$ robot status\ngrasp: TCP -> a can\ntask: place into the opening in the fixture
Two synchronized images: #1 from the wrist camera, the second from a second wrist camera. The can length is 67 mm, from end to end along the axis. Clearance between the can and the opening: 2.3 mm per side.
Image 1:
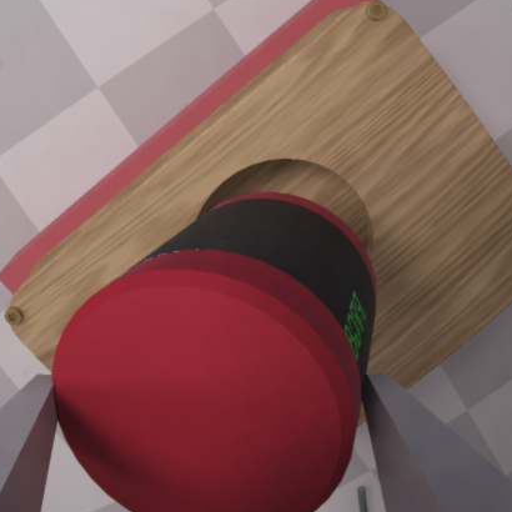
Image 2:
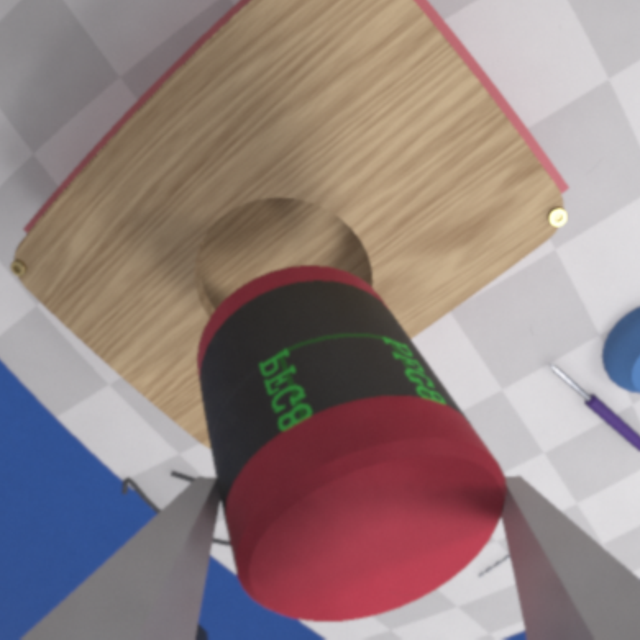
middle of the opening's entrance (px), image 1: (283, 250)
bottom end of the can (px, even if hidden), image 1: (272, 292)
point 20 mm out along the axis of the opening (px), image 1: (292, 271)
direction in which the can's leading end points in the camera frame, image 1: [0.30, -0.09, 0.95]
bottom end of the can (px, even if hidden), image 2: (296, 351)
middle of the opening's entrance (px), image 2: (282, 282)
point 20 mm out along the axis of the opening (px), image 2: (275, 314)
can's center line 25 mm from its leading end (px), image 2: (320, 410)
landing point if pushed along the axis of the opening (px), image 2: (305, 285)
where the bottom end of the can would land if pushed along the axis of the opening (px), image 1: (259, 247)
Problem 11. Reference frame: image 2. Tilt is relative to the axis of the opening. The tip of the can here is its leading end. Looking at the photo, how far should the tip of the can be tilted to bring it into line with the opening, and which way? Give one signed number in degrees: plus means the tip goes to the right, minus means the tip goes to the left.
18°
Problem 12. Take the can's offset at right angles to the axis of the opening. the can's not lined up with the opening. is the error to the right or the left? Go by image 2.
to the right
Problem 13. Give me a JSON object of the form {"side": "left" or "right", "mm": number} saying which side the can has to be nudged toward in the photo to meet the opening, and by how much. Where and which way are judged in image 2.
{"side": "left", "mm": 7.5}
